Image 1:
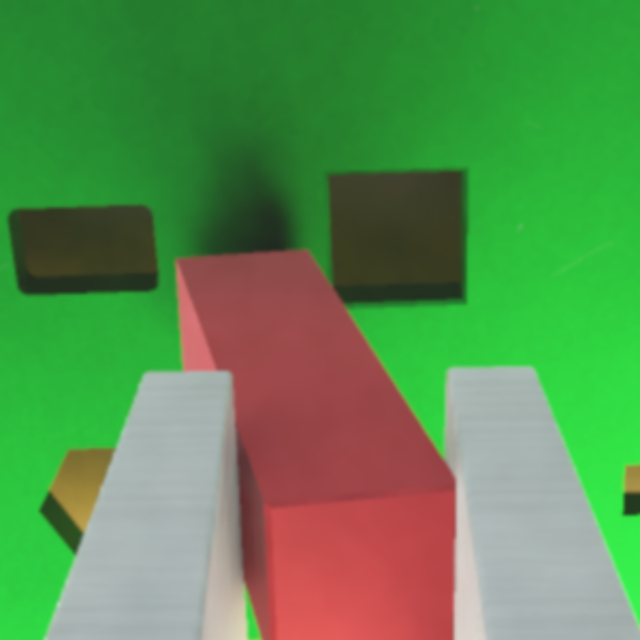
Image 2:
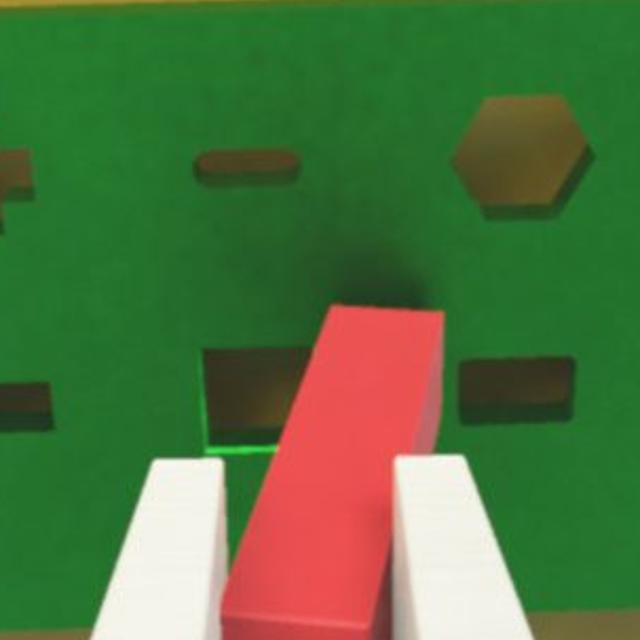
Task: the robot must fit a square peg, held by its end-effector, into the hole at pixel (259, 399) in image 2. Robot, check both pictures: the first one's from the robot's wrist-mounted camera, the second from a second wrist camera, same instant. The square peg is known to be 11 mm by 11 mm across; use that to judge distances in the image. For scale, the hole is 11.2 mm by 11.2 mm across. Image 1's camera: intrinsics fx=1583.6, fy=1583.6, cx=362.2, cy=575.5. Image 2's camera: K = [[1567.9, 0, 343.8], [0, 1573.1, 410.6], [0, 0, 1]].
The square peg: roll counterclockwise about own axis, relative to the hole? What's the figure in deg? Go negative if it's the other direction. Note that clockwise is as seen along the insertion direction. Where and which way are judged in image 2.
-1
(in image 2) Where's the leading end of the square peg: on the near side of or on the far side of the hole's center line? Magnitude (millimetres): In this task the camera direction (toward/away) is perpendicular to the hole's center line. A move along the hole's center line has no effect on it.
5 mm to the near side
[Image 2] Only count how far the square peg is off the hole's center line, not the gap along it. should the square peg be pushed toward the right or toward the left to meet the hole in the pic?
toward the left
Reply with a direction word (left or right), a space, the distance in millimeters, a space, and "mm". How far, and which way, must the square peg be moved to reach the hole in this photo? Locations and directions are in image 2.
left 13 mm
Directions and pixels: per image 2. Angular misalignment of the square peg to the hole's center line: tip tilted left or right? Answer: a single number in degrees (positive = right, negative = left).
11
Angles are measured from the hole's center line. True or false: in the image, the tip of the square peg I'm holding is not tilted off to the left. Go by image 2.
True
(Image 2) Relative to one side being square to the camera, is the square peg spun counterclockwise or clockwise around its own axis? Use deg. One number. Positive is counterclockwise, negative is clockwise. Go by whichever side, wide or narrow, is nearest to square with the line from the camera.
14
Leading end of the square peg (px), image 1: (244, 317)
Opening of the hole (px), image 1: (396, 239)
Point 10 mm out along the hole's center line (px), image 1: (401, 279)
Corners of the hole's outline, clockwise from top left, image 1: (327, 176), (463, 171), (463, 301), (332, 305)
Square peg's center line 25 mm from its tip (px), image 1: (292, 422)
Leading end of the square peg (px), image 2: (387, 358)
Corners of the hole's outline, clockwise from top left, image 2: (200, 351), (312, 347), (315, 446), (207, 450)
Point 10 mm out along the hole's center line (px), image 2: (257, 444)
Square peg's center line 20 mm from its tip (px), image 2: (357, 461)
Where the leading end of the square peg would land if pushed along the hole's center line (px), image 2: (385, 347)
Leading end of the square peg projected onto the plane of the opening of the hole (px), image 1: (246, 305)
